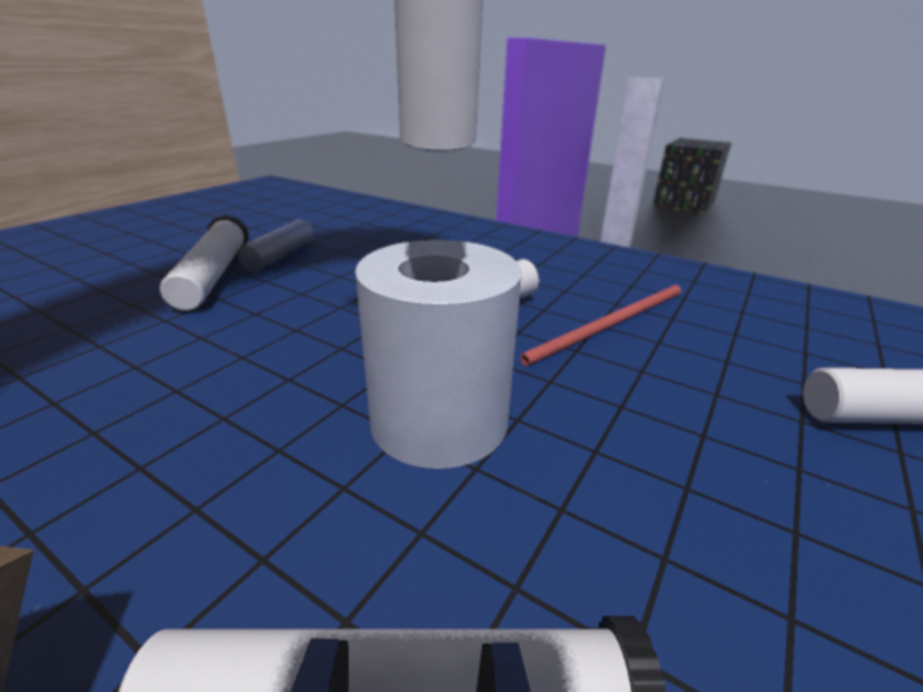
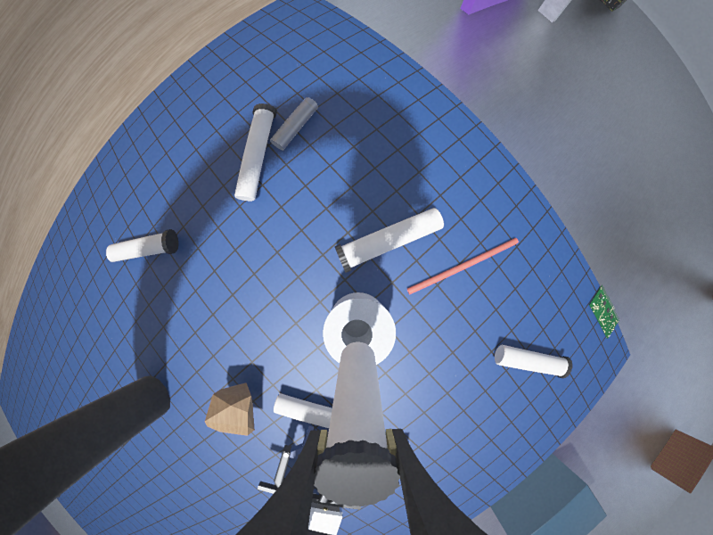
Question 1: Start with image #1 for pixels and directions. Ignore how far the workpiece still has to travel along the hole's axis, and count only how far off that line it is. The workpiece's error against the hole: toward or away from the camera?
Toward

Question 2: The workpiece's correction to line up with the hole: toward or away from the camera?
Away

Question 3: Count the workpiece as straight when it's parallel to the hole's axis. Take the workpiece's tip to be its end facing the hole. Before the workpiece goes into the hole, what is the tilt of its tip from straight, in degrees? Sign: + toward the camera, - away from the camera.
-6.6°

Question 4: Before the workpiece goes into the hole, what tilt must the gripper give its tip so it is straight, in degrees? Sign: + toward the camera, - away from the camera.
+6.6°

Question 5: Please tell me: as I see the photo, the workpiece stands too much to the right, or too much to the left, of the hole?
Too much to the right
